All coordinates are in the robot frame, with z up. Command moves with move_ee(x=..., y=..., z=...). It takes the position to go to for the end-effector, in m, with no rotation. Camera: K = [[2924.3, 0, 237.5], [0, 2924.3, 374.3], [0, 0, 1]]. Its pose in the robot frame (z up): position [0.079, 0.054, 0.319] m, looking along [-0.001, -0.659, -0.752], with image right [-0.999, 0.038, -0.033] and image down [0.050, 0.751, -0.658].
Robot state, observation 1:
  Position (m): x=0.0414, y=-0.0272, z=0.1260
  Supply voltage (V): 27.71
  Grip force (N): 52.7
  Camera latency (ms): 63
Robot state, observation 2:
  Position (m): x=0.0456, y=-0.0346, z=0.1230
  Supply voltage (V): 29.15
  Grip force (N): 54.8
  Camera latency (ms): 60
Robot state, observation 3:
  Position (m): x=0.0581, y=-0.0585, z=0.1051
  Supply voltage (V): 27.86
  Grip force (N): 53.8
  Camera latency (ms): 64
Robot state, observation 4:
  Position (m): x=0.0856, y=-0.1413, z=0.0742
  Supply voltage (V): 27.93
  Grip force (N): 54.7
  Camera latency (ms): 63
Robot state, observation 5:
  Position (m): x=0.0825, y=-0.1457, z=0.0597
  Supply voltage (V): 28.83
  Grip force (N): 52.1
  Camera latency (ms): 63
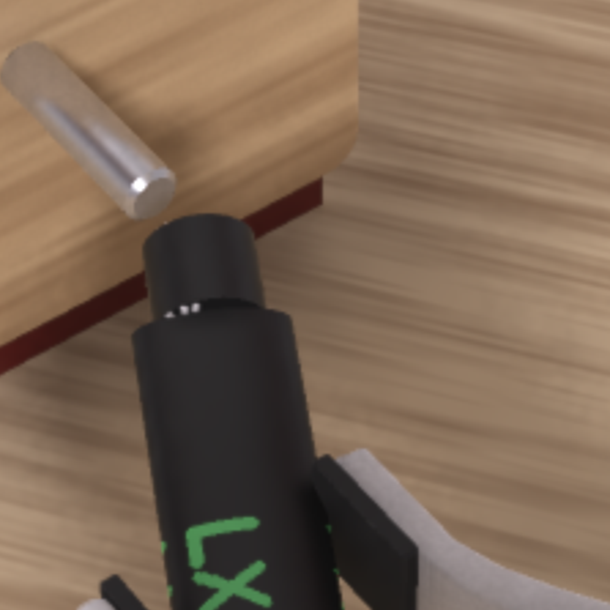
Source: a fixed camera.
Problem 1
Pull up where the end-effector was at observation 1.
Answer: x=0.0414, y=-0.0272, z=0.1260
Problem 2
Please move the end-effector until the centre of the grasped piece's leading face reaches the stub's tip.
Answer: move_ee(x=0.0875, y=-0.1536, z=0.0597)
